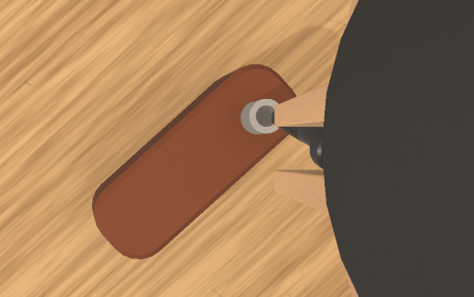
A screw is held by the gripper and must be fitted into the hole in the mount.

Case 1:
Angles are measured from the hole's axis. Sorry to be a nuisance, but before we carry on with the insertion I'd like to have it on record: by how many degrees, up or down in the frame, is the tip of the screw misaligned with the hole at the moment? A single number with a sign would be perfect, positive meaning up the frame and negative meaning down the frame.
+17°
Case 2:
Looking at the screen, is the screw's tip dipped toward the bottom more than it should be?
No
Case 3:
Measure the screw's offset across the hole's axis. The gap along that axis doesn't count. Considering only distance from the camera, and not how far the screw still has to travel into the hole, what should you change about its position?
Move it farther from the camera
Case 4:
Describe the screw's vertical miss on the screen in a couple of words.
Too far down
